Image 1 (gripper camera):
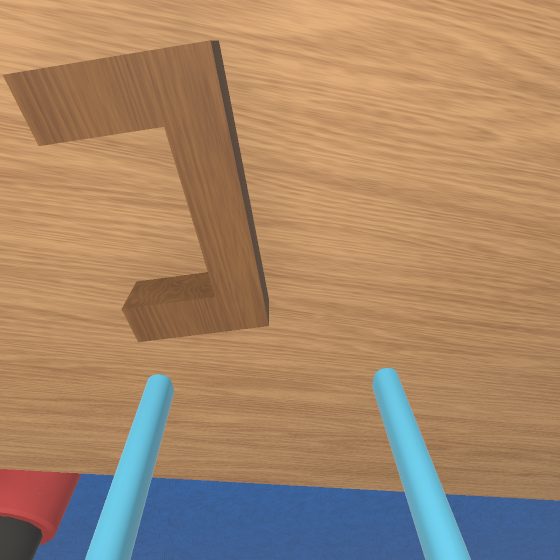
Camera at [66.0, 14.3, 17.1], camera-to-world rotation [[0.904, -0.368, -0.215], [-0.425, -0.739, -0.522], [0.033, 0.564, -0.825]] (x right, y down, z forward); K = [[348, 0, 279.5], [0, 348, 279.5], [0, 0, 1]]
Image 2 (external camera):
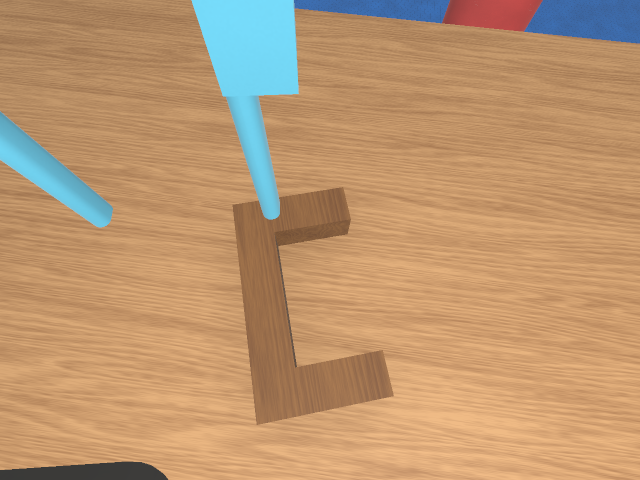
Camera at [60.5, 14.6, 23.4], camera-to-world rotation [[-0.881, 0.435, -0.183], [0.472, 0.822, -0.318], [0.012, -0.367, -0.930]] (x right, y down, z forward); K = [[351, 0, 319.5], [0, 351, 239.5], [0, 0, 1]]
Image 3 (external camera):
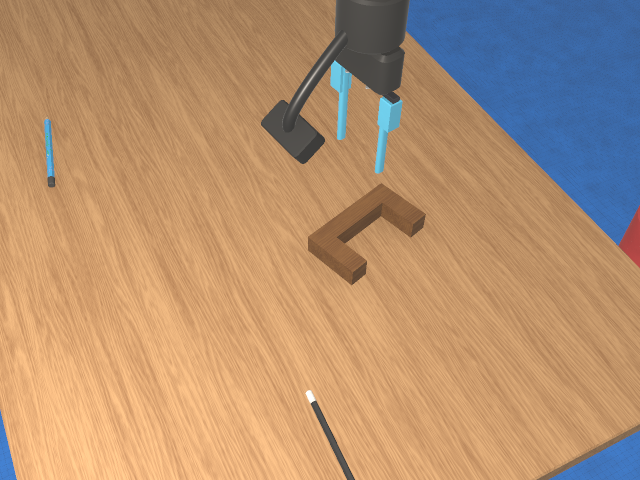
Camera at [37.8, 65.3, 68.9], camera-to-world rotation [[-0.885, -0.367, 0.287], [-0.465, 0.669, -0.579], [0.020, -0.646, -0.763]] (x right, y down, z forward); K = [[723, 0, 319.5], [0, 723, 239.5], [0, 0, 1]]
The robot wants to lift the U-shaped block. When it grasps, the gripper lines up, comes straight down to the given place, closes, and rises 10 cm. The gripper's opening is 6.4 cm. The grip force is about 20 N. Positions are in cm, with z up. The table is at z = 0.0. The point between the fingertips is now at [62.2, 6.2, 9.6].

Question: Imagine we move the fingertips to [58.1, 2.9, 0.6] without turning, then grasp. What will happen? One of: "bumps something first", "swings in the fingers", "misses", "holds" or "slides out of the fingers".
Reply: bumps something first

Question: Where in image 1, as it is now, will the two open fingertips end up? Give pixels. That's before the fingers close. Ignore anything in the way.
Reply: [181, 314] and [286, 312]

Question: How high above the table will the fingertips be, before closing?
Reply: 0.6 cm

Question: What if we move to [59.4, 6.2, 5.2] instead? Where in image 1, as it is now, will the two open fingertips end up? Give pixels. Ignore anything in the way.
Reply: [142, 321] and [286, 317]

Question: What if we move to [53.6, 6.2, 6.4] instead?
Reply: [28, 383] and [171, 378]

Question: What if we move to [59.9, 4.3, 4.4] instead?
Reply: [179, 331] and [310, 328]

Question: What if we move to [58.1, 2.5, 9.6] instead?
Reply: [142, 467] and [301, 462]

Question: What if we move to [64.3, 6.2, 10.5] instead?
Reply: [228, 384] and [448, 378]

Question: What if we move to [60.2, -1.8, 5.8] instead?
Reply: [244, 422] and [361, 418]

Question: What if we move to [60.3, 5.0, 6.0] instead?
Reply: [171, 344] and [318, 340]

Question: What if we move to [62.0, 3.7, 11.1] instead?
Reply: [203, 465] and [399, 458]
